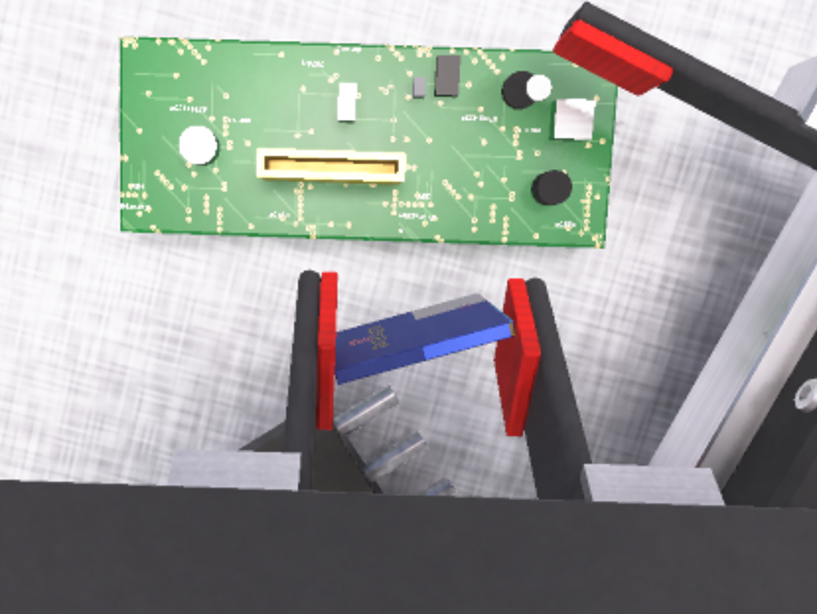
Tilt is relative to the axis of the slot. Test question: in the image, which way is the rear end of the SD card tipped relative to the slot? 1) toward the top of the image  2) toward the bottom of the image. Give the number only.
2
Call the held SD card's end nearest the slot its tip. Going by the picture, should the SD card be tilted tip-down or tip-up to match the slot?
tip-down
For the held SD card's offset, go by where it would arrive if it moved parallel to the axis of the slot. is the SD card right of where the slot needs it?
yes
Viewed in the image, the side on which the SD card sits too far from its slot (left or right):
Right
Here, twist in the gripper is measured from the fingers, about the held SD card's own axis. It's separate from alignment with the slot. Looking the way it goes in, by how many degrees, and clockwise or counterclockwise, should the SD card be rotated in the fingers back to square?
It should be rotated 18° clockwise back to square.
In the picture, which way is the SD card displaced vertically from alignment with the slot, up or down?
Down
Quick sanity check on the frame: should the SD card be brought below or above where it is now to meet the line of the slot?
Above
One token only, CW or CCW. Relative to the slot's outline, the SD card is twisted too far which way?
CCW
